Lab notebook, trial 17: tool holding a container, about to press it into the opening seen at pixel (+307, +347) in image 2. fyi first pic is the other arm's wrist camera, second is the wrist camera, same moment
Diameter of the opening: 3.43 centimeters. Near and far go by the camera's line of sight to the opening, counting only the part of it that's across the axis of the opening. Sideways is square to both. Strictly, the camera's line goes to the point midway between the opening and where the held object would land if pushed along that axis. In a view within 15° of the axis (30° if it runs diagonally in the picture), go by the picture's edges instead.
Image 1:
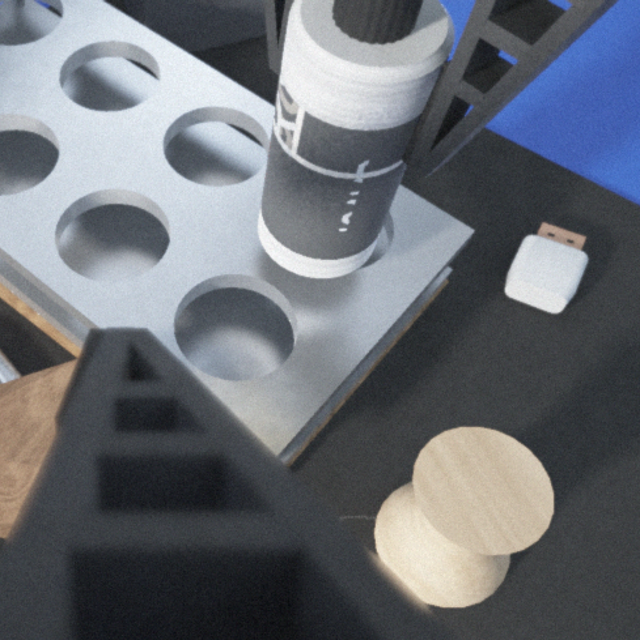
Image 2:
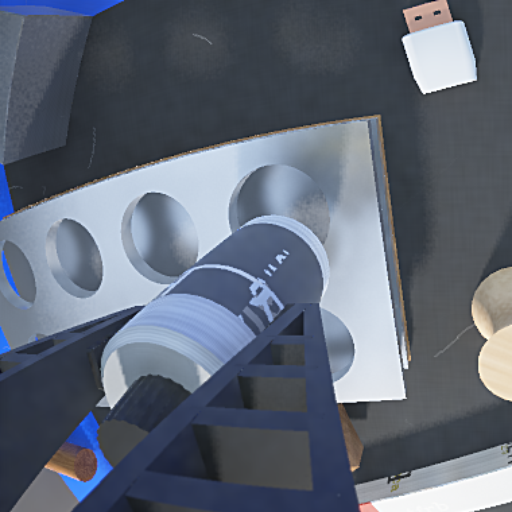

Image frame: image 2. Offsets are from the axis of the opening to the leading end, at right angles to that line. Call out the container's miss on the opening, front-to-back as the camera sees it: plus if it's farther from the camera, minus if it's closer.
-26.2 mm
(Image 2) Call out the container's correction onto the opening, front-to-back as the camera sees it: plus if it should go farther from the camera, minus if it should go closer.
+26.2 mm
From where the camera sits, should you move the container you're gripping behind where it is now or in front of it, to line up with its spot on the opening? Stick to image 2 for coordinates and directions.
Behind
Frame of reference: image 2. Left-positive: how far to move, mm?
-22.0 mm
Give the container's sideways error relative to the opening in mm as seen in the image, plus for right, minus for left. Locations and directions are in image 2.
-22.0 mm
